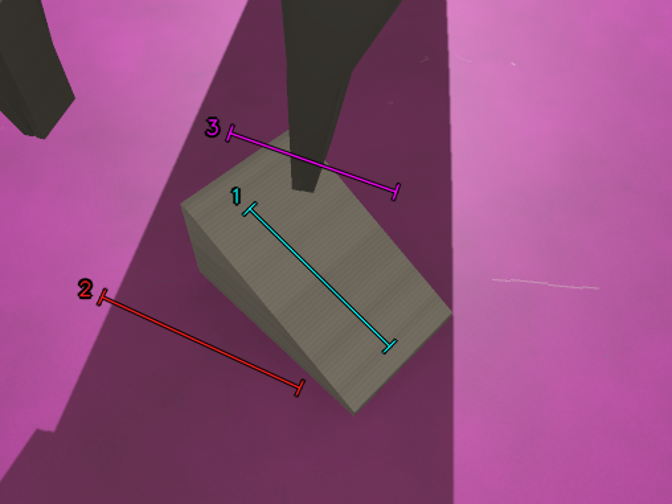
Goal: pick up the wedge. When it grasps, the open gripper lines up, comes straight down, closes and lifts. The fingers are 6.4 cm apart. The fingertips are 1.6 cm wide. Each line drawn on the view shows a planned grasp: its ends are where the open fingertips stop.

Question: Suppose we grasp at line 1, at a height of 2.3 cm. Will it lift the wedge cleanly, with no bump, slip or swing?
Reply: No.
